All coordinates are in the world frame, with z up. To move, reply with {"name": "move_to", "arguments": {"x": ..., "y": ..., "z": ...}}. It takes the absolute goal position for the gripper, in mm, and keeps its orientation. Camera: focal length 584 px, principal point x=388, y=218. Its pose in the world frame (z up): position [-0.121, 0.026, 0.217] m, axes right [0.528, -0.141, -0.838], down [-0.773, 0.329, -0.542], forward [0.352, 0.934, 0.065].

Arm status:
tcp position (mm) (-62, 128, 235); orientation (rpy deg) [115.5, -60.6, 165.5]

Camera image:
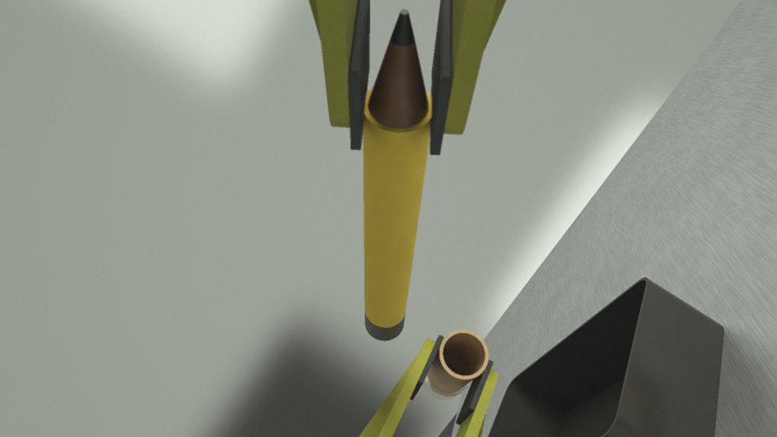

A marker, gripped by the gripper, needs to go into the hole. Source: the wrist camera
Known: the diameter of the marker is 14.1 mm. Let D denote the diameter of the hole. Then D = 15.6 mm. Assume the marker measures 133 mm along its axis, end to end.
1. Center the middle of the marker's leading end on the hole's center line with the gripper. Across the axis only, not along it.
{"name": "move_to", "arguments": {"x": -54, "y": 125, "z": 205}}

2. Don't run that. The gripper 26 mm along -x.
{"name": "move_to", "arguments": {"x": -88, "y": 128, "z": 235}}
